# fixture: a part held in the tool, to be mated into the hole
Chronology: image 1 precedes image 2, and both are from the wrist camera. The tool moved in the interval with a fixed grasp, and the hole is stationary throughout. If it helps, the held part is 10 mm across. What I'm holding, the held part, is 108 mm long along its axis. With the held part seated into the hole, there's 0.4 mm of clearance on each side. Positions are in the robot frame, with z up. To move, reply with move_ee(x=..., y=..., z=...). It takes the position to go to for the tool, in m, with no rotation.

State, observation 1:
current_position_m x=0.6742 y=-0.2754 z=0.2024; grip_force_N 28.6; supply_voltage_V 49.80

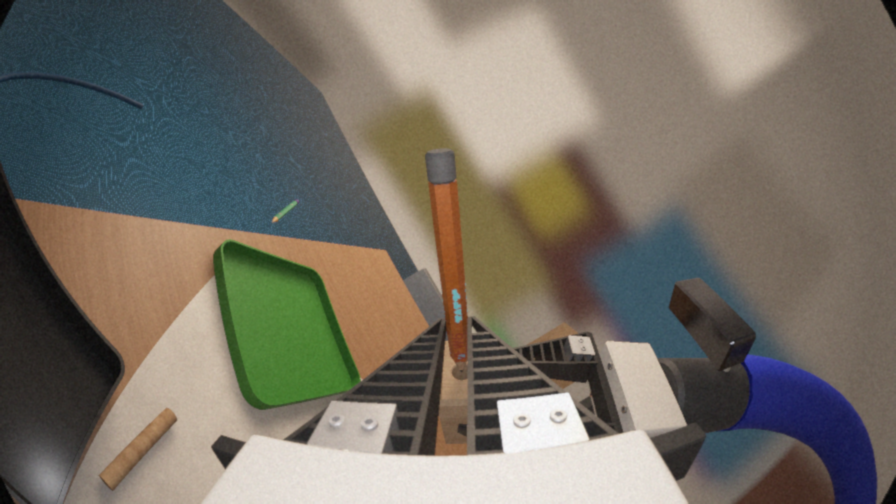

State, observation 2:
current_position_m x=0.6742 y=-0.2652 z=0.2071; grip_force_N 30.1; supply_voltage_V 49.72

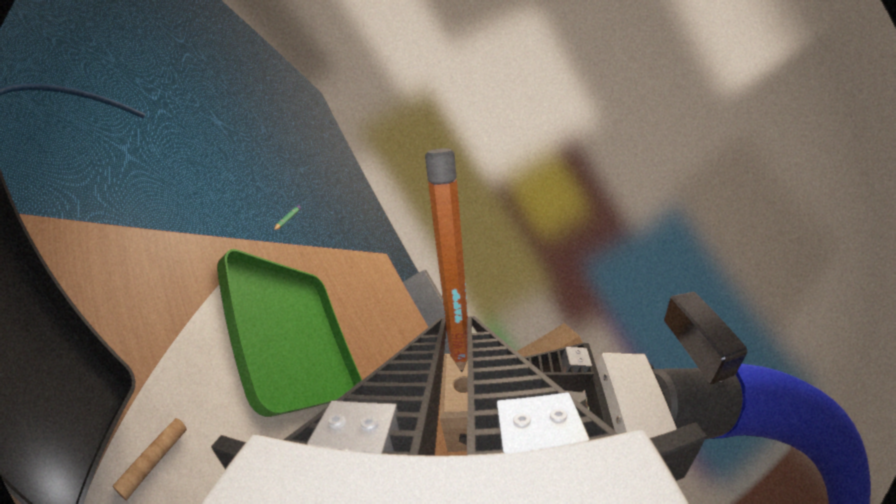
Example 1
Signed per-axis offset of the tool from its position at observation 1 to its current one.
x=0.0000 y=0.0102 z=0.0047
